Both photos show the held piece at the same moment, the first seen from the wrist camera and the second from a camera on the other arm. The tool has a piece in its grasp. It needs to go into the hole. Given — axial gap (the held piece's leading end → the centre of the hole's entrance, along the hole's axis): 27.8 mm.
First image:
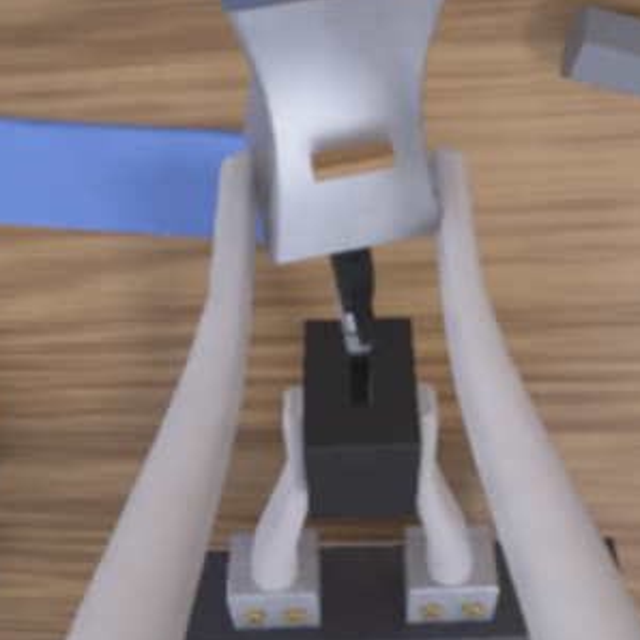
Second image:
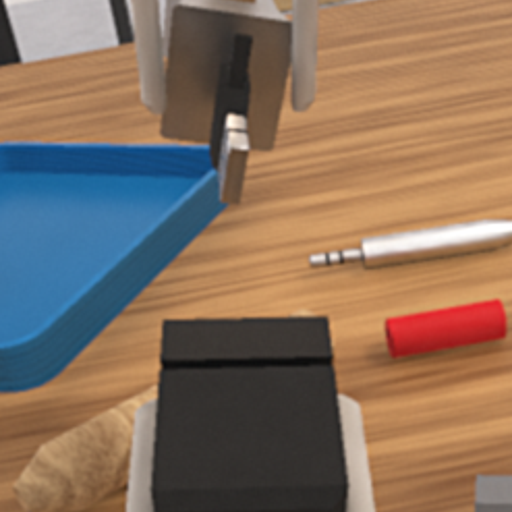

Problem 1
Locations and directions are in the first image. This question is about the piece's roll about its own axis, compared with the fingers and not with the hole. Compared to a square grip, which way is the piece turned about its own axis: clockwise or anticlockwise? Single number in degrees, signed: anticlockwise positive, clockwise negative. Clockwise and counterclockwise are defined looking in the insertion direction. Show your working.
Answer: Across its leading end, its midline runs from [343, 326] to [363, 322]
Square in the fingers, that would run from [343, 325] to [363, 324]
So it's rolled about 10° anticlockwise
Final answer: 10
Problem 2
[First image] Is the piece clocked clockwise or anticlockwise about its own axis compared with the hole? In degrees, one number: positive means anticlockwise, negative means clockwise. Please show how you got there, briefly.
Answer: Across its leading end, its midline runs from [343, 326] to [363, 322]
Matched to the hole, that would run from [343, 325] to [363, 324]
So it's rolled about 10° anticlockwise
Final answer: 10
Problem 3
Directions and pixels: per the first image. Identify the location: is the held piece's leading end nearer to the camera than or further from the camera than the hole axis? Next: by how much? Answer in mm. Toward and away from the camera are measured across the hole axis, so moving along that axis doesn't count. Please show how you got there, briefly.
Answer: The first image: leading end at [353, 324], hole at [359, 378]
The second image: leading end at [234, 176], hole at [247, 393]
Let g be the gap along the axis, d the offset away from the first image's camera, and s the offset to the right in the first image
s ≈ -0.7 mm
In the first image it looks 6.2 mm out along the axis: 0.53 g + 0.85 d = 6.2
In the second image it looks 26.5 mm out along the axis: 0.7 g - 0.72 d + 0.01 s = 26.5
Solving: g = 27.6 mm, d = -9.9 mm
Final answer: Nearer, 9.9 mm
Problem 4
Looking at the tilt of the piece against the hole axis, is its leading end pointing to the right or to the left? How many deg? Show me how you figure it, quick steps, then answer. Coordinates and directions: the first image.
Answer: Leading end at [353, 324]
30 mm back along its center line: [336, 139]
If it were straight, that would be at [349, 141]
The difference has a component of 12.6 px to the left
At about 10.52 px/mm, that's 12.6 / 10.52 = 1.2 mm
Its tail end leans asin(1.2 / 30) = 2° that way, so its leading end points to the right
Final answer: Right, 2 degrees
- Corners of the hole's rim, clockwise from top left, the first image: [349, 354], [368, 354], [370, 403], [350, 404]
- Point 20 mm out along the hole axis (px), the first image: [358, 296]
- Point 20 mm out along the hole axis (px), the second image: [244, 281]
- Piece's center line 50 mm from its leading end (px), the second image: [219, 12]
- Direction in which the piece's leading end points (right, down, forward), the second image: [0.08, 0.72, -0.69]
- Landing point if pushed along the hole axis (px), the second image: [236, 323]
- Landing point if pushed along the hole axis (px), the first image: [355, 440]
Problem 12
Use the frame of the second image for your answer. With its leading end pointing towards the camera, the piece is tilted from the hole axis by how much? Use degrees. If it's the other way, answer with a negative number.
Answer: 1
